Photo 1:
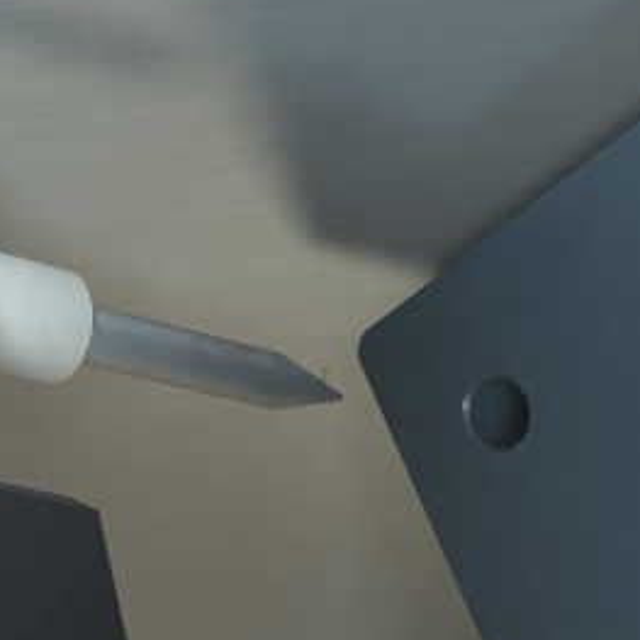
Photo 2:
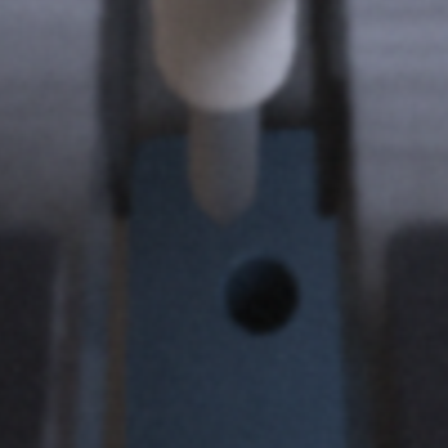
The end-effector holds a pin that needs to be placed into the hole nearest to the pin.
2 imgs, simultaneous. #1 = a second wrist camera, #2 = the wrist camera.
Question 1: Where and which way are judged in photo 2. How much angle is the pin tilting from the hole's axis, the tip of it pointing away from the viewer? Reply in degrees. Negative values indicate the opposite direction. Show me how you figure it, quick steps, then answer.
If it were straight, the pin would be seen about 21° from end-on
It's seen about 22° from end-on
Its rear end leans 22 - 21 = 1° away from the viewer, so its tip points toward the viewer
=> -1

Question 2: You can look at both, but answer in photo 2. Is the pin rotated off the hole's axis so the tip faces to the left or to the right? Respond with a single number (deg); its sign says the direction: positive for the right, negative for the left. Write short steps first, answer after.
Tip at [224, 222]
30 mm back along its center line: [224, 65]
If it were straight, that would be at [209, 69]
The difference has a component of 14.5 px to the right
At about 12.97 px/mm, that's 14.5 / 12.97 = 1.1 mm
Its rear end leans asin(1.1 / 30) = 2° that way, so its tip points to the left
=> -2
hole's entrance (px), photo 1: [495, 412]
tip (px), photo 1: [339, 397]
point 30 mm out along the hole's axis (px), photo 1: [254, 360]
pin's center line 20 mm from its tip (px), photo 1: [175, 356]
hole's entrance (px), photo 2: [259, 292]
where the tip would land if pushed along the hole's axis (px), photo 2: [230, 294]
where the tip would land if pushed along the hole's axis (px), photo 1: [475, 425]

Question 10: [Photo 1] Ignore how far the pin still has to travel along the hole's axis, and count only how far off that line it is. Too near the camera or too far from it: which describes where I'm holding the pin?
Too far from it.

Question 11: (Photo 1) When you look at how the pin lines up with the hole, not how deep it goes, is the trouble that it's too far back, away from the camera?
Yes
